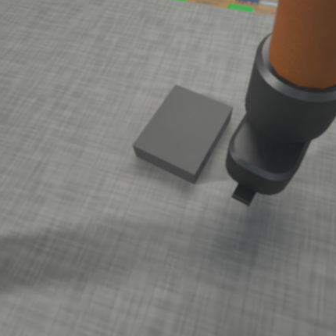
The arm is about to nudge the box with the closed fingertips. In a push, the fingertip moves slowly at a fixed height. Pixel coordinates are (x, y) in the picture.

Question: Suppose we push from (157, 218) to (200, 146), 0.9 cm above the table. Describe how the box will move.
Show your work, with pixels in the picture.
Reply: In the picture, it goes mostly up.
The center of mass is at (184, 131).
The push's line passes right of the center of mass.
Pushing up, right of the center of mass, turns it counterclockwise.
Answer: It slides, and turns counterclockwise by about 25° (seen from above).
